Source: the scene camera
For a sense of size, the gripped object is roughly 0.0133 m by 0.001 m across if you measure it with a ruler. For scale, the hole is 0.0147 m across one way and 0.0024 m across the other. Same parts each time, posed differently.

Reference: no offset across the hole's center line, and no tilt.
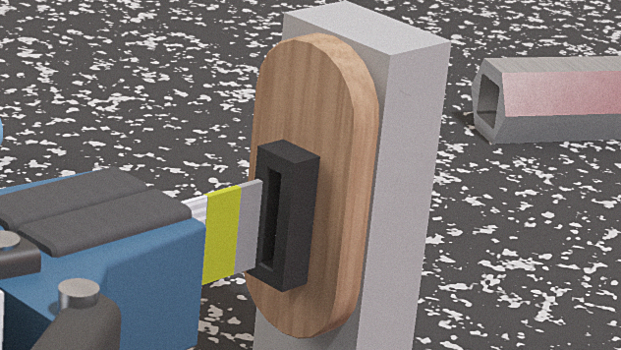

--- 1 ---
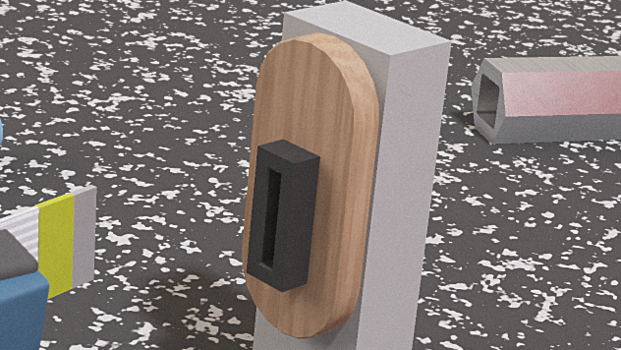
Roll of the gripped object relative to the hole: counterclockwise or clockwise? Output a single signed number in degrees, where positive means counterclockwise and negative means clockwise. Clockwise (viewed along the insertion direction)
1
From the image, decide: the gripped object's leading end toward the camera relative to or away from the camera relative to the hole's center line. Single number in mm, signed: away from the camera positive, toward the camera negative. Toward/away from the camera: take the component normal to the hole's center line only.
2
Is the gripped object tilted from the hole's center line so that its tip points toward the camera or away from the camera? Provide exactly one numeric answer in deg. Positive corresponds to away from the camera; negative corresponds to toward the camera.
6
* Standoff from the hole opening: 28 mm

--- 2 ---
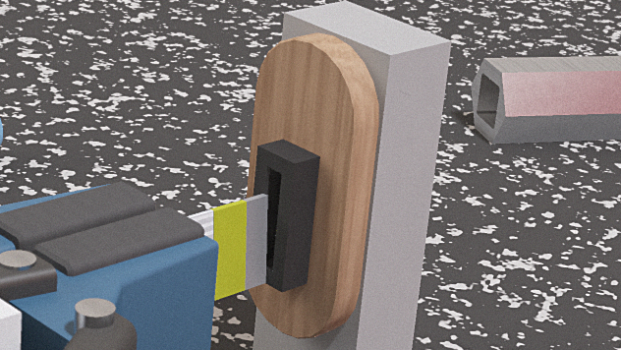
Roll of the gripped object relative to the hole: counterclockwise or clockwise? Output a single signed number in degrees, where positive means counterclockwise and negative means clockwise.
5
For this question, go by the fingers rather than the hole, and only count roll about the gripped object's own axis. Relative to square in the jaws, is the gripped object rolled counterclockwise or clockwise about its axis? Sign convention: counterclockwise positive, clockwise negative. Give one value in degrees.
5
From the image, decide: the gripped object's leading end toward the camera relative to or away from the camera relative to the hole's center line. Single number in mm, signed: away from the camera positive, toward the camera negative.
2
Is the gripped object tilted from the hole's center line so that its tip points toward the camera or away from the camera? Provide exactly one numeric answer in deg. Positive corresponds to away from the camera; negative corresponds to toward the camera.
0
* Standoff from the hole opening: 0 mm

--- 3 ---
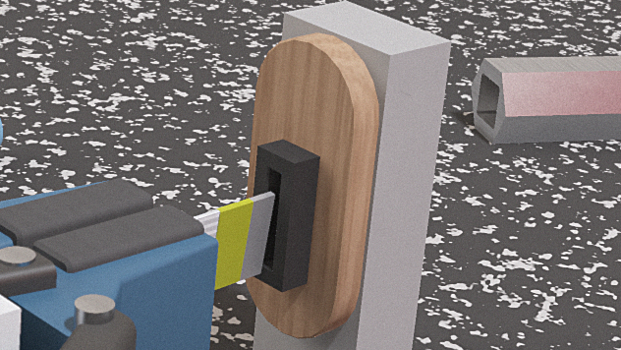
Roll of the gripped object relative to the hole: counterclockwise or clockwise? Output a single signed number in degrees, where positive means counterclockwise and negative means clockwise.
-8
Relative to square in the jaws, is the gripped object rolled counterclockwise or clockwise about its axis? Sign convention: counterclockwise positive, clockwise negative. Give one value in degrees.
-8
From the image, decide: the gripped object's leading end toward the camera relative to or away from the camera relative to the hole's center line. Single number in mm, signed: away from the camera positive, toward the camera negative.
1
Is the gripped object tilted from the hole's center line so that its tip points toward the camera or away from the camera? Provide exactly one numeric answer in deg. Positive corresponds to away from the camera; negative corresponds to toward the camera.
-2
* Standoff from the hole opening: 0 mm

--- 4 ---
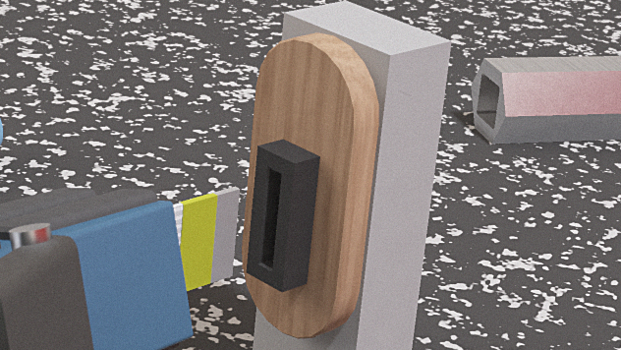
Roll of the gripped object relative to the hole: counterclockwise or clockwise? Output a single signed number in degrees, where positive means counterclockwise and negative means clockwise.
0
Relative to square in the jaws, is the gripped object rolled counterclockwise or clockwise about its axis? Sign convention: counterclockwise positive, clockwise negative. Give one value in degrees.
-19
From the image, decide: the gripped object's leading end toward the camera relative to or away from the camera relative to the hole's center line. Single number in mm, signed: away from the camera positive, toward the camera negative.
0
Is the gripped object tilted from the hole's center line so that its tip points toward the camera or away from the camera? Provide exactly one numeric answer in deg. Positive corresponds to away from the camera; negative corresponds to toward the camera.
0
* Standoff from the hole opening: 7 mm

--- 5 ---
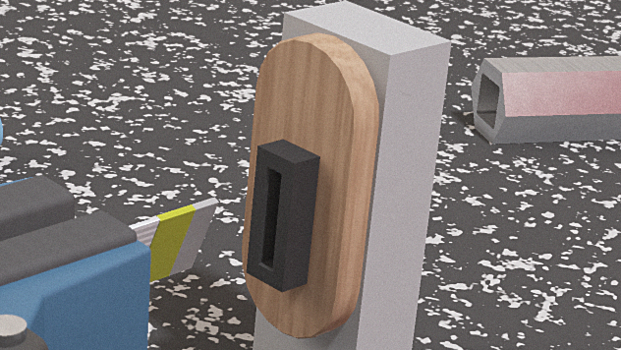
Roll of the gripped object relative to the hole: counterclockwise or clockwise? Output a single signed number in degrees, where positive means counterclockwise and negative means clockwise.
-23
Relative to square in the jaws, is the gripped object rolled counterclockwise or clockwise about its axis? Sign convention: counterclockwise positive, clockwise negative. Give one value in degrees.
-23
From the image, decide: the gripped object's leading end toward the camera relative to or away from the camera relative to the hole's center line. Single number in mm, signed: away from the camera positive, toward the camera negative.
2
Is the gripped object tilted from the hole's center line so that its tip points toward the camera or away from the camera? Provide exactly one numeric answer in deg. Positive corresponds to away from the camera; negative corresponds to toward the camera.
-2
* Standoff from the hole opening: 10 mm

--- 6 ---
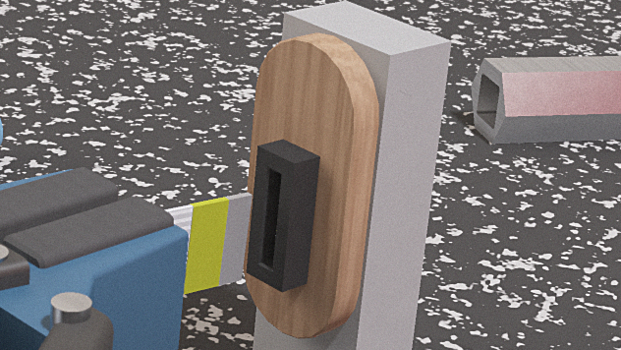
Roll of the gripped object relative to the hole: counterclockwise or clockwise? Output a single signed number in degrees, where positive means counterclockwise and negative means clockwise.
-1
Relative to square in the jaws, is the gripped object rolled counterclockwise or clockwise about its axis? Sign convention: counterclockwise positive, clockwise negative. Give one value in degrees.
0
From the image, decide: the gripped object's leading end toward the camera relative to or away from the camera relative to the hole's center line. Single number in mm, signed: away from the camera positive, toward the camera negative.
2
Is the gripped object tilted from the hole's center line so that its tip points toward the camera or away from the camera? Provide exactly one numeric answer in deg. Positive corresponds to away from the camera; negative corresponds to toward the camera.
-3
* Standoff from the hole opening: 4 mm

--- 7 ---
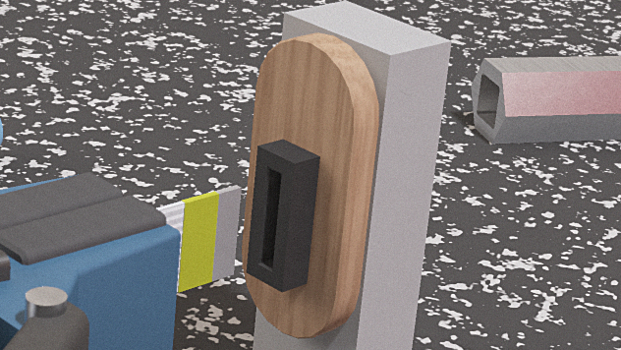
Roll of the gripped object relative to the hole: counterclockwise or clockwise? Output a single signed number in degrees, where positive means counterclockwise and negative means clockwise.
0
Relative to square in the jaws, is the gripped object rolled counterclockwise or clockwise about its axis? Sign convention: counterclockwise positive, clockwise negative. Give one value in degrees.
0
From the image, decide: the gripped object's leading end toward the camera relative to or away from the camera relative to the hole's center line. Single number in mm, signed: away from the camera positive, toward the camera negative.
0
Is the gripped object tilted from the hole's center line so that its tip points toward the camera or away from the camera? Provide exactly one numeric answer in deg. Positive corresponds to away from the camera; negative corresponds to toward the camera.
0
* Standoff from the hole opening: 7 mm
